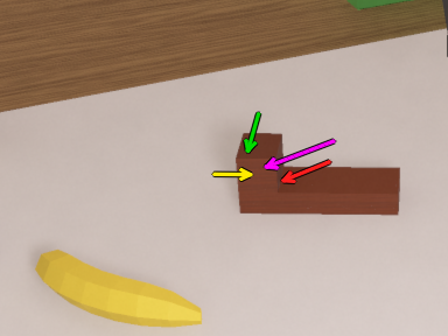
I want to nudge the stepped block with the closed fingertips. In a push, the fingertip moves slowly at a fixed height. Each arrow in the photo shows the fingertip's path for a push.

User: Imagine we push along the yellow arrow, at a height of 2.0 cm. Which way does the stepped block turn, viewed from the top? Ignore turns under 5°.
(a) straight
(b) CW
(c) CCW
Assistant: a
